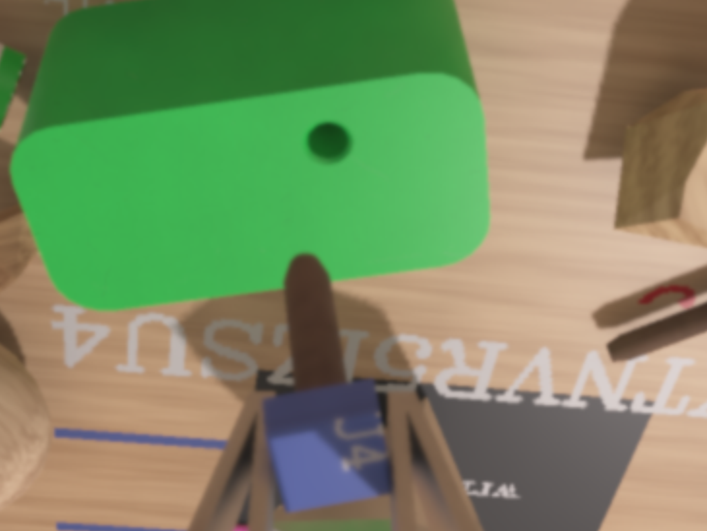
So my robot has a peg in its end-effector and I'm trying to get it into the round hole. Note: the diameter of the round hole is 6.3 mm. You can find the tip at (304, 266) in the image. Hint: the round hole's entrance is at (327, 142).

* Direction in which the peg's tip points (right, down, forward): [-0.09, -0.62, 0.78]
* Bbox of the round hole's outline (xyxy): [306, 124, 348, 160]
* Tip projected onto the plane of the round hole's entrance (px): (300, 131)
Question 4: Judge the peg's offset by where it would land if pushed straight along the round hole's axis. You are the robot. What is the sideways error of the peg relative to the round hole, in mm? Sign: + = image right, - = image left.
-4.0 mm
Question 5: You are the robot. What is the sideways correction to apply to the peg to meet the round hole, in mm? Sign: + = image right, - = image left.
+4.0 mm
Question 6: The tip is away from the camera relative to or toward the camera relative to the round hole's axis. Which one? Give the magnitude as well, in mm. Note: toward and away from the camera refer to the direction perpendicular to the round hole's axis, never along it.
2.1 mm toward
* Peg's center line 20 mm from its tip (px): (317, 364)
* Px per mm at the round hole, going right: 6.7
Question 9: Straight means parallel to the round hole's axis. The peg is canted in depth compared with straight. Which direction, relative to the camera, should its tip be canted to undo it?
Toward the camera
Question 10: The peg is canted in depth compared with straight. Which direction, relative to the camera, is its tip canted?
Away from the camera
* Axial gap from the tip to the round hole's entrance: 32.6 mm
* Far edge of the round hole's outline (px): (328, 160)
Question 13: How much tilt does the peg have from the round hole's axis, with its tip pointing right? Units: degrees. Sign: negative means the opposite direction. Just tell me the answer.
-3
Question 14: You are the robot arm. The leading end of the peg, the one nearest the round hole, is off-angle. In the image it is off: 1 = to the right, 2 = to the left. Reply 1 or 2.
2
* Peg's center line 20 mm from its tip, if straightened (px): (308, 372)
